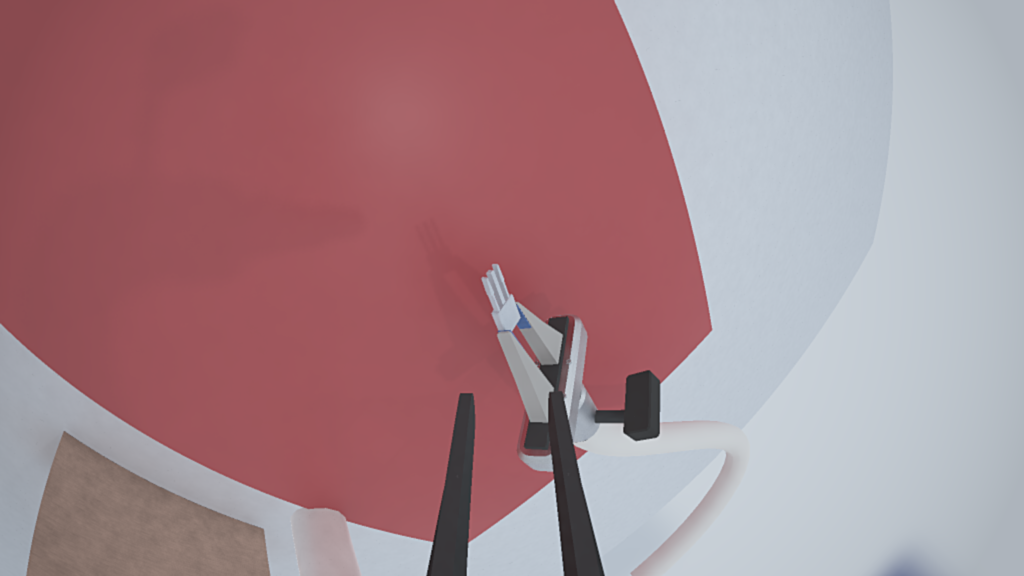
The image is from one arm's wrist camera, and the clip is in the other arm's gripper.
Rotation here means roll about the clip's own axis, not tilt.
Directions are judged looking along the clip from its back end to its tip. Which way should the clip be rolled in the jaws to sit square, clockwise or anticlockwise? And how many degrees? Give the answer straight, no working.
14° clockwise
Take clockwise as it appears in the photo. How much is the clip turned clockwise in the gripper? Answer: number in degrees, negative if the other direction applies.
+14
